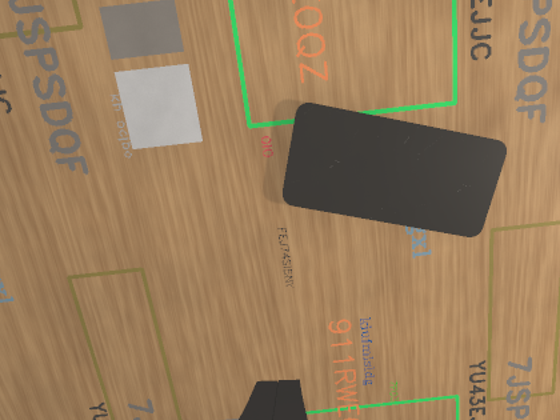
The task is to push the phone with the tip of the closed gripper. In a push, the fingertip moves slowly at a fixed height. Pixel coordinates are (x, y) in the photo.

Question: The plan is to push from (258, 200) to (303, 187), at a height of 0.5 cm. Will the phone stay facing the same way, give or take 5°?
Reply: Yes
